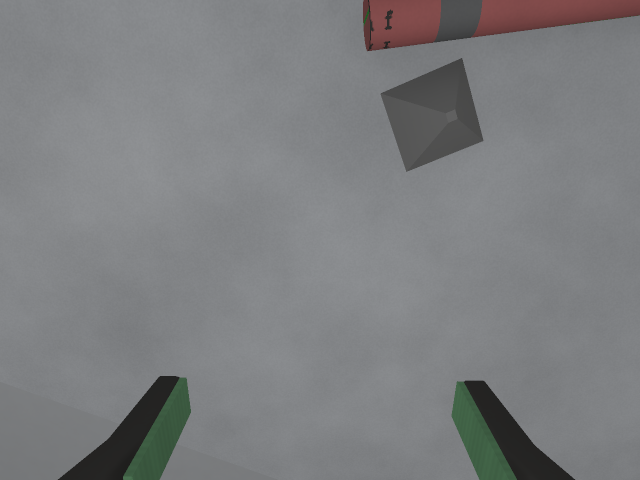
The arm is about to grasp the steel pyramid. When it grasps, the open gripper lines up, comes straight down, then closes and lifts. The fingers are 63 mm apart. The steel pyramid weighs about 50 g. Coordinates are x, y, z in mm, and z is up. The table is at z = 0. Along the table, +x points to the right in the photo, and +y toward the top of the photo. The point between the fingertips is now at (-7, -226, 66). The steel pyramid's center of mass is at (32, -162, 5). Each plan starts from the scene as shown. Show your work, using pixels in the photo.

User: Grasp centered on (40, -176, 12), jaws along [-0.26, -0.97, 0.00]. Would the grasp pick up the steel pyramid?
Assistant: Open fingertips: (428, 246) and (499, 63)
Their height above the table: 12 mm
Way in: clear.
The fingers overlap it by 3 mm from their tips.
They meet a corner or a slope.
That's too steep for friction to hold.
Answer: No.

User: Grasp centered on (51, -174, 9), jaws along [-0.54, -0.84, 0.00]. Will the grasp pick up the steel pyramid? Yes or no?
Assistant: Open fingertips: (434, 228) and (556, 71)
Their height above the table: 9 mm
Way in: clear.
Between the pads: nothing. They close 5 mm to the side of it.
Answer: No
